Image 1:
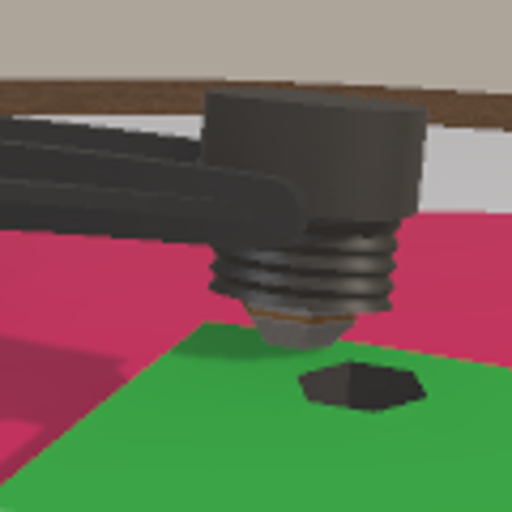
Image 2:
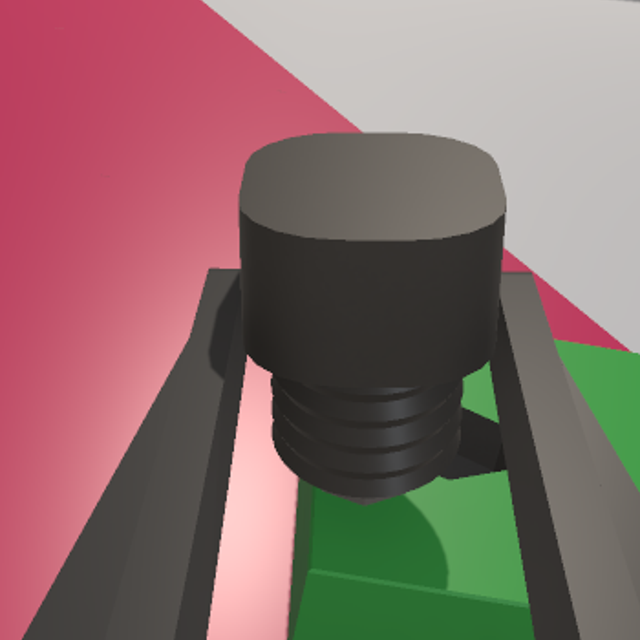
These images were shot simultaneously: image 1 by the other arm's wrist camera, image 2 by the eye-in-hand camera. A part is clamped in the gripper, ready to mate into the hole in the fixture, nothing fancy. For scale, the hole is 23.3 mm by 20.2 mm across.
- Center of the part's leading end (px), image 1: [295, 341]
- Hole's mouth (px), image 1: [361, 385]
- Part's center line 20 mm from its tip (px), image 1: [305, 230]
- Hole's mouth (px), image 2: [443, 436]
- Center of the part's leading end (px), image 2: [364, 479]
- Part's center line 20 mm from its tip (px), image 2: [367, 351]
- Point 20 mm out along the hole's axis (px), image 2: [475, 319]
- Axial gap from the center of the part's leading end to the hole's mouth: 1.1 mm
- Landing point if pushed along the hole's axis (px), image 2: [362, 486]
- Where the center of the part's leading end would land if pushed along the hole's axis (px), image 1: [295, 347]
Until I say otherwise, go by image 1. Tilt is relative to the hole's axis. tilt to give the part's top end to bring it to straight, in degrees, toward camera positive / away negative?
+9°
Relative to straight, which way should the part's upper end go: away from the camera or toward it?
Its upper end should go toward the camera.
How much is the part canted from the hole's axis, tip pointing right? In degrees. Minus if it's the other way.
-4
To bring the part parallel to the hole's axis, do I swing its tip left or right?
Right
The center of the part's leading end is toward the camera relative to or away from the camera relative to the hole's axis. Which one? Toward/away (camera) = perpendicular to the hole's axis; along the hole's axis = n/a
Away
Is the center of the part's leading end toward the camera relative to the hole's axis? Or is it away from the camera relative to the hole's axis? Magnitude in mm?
17.3 mm away
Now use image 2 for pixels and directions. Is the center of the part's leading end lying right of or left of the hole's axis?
Left
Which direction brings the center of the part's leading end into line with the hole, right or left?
Right
